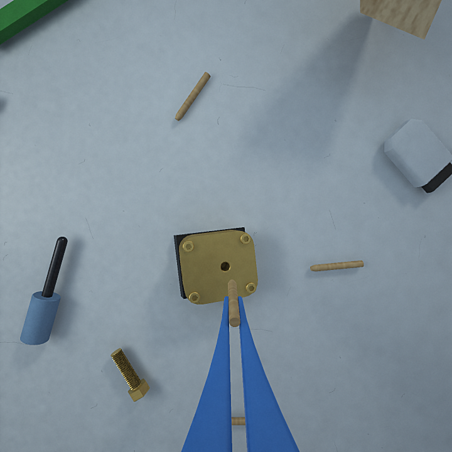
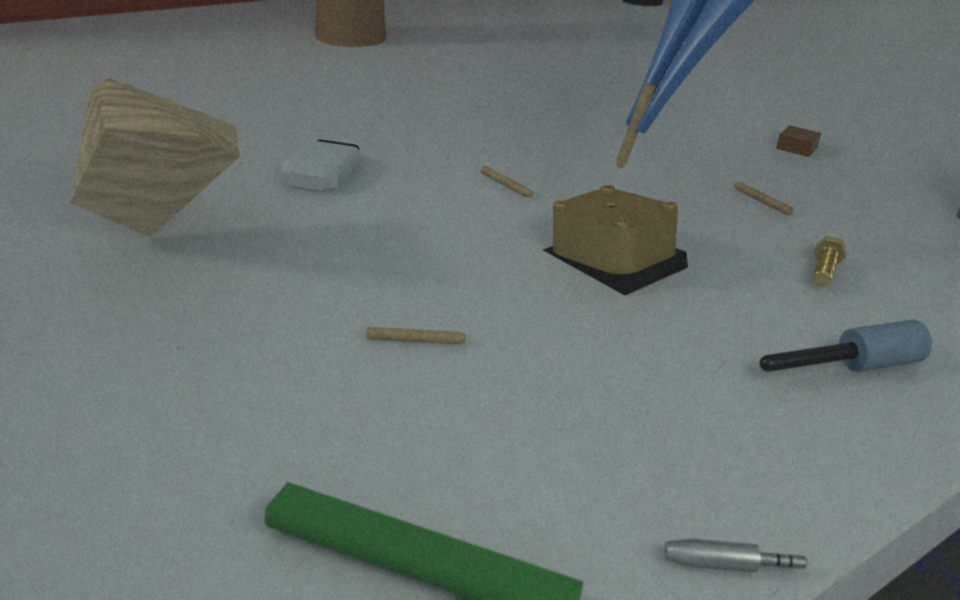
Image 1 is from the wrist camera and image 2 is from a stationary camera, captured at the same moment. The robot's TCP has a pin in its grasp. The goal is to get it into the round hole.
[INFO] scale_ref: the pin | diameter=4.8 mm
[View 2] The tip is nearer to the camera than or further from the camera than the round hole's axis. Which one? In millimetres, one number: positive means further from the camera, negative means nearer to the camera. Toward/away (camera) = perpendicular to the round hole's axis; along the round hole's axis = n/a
4.0
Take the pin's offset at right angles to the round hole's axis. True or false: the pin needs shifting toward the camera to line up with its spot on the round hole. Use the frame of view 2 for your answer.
True
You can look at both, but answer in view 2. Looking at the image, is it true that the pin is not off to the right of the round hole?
No
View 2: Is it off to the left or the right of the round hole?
right
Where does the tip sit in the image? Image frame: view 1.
x=231, y=281
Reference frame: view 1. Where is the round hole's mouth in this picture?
x=225, y=266
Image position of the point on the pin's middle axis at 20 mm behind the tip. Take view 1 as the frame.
x=233, y=300
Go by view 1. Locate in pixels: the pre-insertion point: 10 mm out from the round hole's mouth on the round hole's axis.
x=228, y=269
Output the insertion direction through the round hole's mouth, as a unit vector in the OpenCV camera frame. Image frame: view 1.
[-0.19, -0.01, 0.98]
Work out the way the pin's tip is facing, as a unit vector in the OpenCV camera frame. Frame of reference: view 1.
[0.00, -0.26, 0.96]
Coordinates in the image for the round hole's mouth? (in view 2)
x=609, y=205
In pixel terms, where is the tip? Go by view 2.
x=619, y=166
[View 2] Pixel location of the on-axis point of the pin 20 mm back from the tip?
x=635, y=123
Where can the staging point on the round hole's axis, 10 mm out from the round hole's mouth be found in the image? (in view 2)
x=609, y=184
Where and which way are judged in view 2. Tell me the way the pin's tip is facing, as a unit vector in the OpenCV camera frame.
[-0.28, 0.86, 0.42]
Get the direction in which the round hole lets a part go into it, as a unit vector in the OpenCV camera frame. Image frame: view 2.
[0.03, 0.90, 0.42]
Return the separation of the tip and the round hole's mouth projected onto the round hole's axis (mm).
17.0
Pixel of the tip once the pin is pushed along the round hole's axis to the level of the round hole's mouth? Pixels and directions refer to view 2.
x=618, y=203
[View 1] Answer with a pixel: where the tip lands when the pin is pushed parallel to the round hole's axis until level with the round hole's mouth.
x=225, y=275
